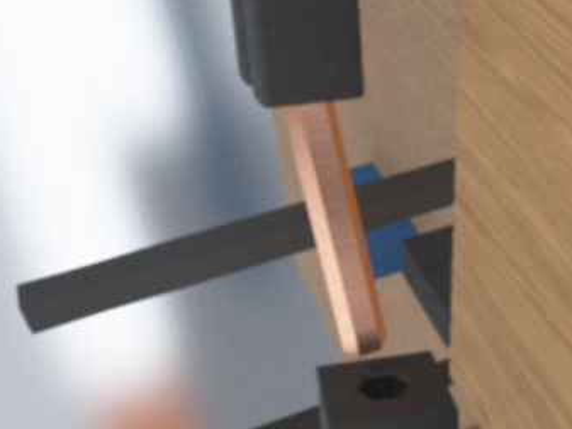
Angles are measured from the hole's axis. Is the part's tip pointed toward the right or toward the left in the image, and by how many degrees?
Toward the right, 8°

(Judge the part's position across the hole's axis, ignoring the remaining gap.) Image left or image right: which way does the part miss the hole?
Image left

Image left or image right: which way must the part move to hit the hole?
Image right

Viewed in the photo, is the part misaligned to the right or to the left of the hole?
Left

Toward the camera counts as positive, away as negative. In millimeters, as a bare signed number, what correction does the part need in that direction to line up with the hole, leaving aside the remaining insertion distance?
7.4

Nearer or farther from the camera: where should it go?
nearer

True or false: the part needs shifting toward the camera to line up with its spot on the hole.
True

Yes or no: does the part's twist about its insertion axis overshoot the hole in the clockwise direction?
No

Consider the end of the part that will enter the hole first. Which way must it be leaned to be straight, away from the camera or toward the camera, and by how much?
Toward the camera, 3°

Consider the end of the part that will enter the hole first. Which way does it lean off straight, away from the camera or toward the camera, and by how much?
Away from the camera, 3°
